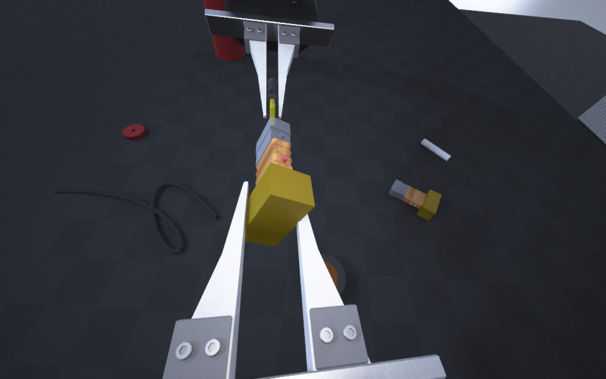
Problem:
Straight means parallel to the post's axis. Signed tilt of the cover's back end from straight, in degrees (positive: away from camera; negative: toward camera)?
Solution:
+15°
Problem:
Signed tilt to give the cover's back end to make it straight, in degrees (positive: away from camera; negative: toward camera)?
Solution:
-15°
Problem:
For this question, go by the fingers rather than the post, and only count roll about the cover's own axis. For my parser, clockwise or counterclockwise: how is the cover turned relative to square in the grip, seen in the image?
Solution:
clockwise
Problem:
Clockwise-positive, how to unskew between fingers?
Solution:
-24°
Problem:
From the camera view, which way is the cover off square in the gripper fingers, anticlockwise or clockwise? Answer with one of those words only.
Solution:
clockwise
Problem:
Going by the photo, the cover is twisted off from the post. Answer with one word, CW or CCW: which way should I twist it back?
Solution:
CCW
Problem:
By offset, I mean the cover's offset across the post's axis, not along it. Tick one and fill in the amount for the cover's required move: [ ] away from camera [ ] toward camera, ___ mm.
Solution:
Toward camera, 5 mm
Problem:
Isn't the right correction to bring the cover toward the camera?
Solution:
Yes
